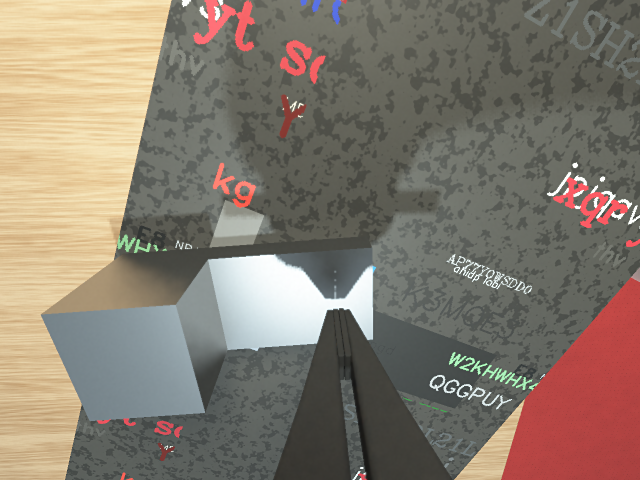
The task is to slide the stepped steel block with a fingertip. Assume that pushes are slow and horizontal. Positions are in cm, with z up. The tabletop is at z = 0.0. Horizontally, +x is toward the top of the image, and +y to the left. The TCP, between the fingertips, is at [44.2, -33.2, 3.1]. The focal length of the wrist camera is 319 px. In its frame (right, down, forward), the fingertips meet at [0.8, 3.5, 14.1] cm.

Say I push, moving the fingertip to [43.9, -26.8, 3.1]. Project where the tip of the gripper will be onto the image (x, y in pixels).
[191, 325]

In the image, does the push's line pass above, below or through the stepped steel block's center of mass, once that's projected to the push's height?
Through it

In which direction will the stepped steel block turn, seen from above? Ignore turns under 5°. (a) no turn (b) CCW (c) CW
a

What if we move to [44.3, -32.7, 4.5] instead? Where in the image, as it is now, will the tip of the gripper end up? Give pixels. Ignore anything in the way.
[327, 336]

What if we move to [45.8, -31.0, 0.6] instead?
[290, 260]

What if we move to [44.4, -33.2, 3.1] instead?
[338, 314]

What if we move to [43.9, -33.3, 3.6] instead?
[339, 330]

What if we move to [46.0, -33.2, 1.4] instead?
[336, 264]

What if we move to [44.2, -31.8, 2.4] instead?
[306, 308]

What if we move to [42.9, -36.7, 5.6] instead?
[433, 381]
